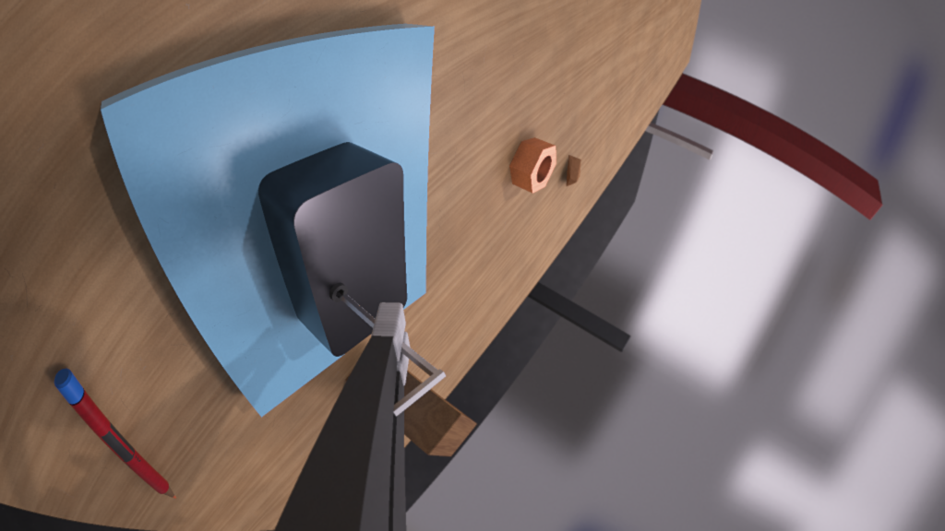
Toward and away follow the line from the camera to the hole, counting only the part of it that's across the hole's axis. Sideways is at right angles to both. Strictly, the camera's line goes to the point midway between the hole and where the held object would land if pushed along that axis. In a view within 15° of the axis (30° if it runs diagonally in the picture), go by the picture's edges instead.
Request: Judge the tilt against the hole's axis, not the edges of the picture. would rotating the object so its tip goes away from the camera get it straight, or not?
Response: no
